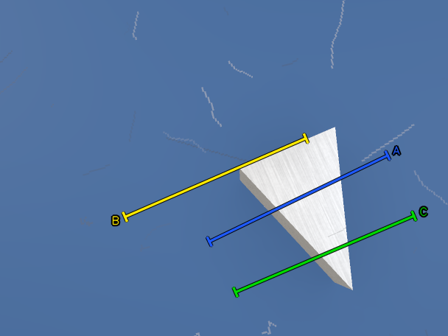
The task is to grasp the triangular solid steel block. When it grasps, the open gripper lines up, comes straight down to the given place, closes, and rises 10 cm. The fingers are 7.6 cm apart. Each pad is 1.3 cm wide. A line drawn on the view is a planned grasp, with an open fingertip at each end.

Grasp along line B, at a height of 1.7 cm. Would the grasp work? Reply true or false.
false
